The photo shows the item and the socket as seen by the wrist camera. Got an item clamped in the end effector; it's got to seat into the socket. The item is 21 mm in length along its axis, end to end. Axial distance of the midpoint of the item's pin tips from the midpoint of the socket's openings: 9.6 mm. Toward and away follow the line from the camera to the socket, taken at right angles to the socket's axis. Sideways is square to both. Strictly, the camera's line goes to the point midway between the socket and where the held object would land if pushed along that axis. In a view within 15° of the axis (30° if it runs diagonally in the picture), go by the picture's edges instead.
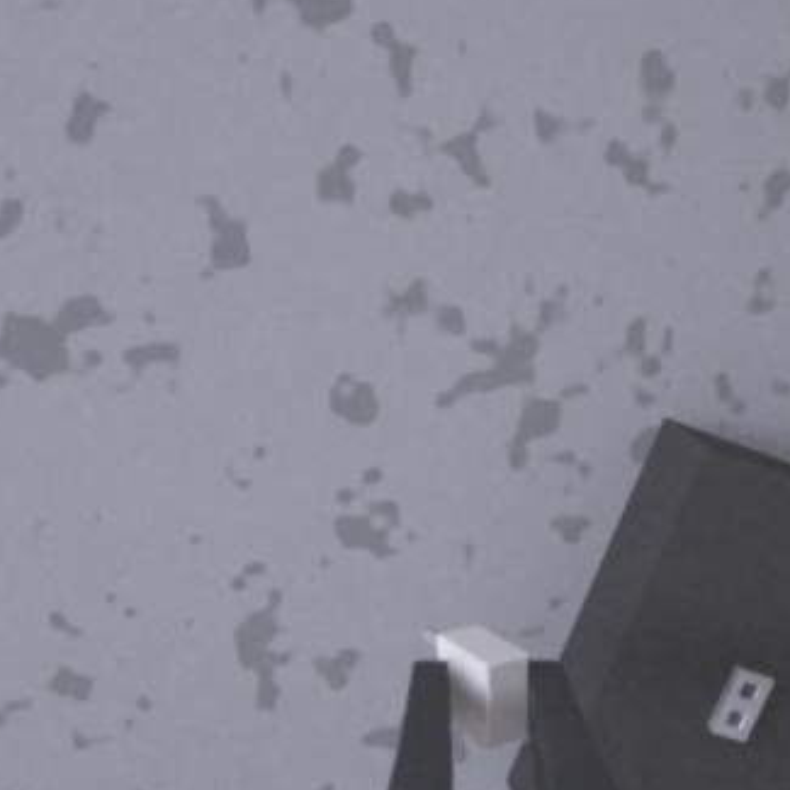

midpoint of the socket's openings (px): (742, 706)
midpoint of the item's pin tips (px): (426, 648)
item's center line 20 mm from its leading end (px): (502, 698)
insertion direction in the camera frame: [-0.12, -0.24, 0.96]
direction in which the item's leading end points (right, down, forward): [-0.47, -0.13, 0.87]
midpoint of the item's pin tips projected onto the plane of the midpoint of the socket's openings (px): (418, 619)
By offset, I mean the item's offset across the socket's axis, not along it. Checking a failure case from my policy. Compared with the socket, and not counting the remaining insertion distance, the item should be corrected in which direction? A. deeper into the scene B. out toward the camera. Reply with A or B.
A
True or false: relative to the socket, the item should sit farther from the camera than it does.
True
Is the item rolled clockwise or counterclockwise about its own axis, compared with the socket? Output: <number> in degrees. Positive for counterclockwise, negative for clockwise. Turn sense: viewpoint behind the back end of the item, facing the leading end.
21
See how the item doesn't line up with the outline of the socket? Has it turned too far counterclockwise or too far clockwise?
counterclockwise
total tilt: 22°
